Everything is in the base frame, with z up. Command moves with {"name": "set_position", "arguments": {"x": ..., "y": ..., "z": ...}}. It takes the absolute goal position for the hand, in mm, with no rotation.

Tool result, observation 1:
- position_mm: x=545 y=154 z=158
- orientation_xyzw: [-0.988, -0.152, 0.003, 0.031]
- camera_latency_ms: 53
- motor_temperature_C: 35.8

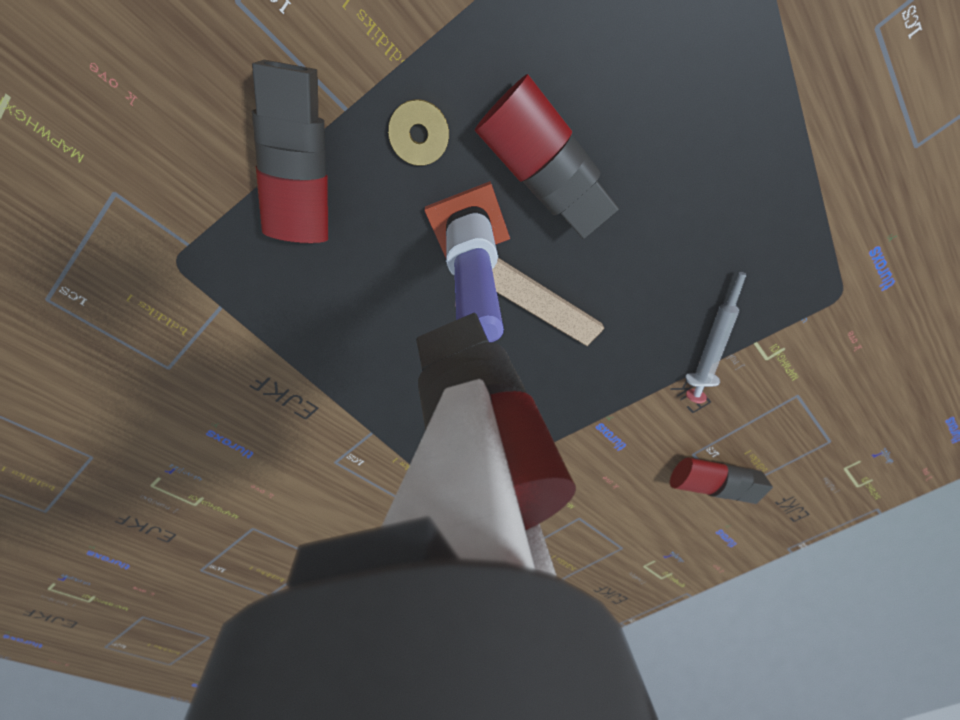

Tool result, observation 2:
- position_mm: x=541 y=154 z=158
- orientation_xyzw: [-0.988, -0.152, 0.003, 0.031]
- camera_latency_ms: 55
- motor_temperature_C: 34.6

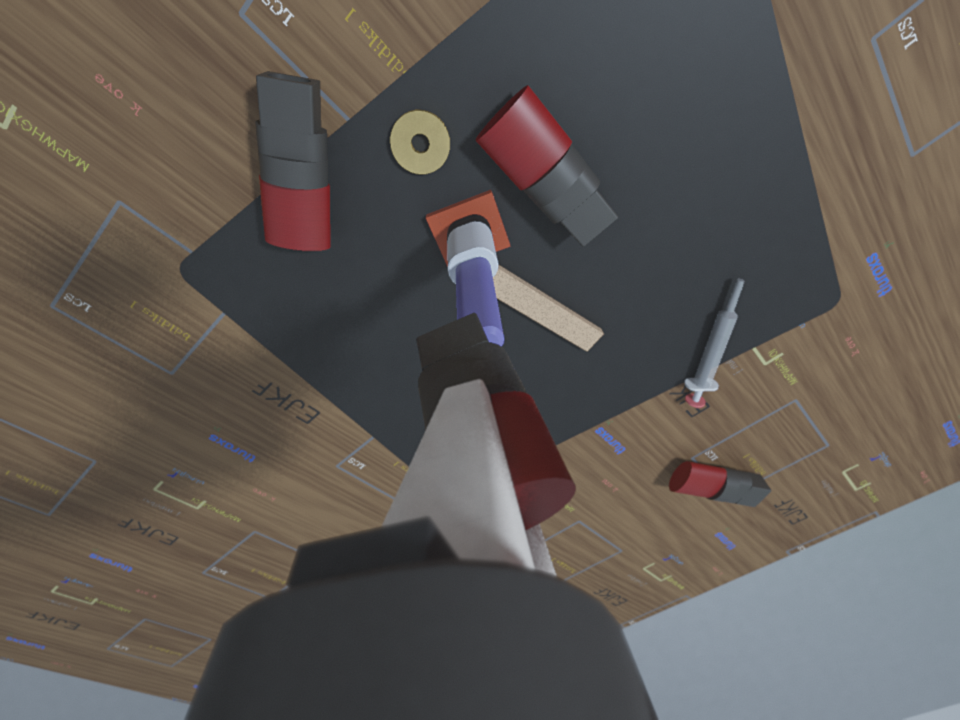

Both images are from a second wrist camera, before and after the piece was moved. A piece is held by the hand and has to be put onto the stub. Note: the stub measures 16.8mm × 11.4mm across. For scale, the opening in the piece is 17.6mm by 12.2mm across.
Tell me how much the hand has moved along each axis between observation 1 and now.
x=-4 y=0 z=0
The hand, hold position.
{"name": "set_position", "arguments": {"x": 541, "y": 154, "z": 158}}
